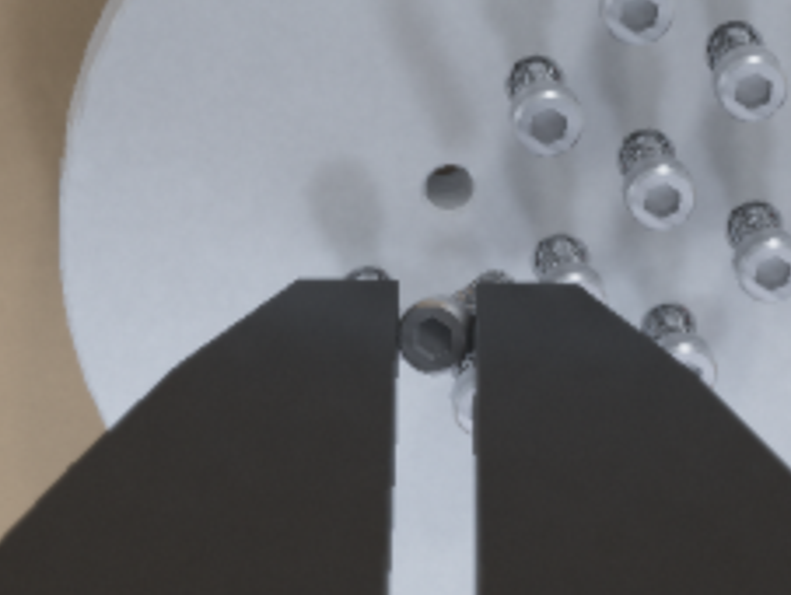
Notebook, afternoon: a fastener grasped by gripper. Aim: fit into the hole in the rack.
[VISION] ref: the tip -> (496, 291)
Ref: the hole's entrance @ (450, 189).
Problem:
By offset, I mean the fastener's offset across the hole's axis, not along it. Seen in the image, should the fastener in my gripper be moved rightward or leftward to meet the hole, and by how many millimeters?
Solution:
Leftward, 1 mm
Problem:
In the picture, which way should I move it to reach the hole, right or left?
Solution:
left
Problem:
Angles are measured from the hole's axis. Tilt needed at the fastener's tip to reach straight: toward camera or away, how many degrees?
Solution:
Toward, 22°
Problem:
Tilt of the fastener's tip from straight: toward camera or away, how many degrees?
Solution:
Away, 22°
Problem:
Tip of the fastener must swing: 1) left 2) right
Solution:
1
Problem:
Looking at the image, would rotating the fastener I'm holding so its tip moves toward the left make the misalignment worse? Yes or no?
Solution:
No
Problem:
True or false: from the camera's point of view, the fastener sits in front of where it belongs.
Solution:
False
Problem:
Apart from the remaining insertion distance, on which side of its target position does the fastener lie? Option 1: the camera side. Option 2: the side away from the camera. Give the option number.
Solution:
2
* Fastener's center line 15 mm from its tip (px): (444, 330)
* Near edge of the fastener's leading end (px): (493, 268)
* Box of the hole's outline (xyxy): [425, 167, 474, 212]
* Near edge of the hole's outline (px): (444, 167)
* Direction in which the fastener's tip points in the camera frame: [0.27, -0.13, 0.95]
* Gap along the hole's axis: 7 mm
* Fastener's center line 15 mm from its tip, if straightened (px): (524, 402)
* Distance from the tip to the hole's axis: 5 mm
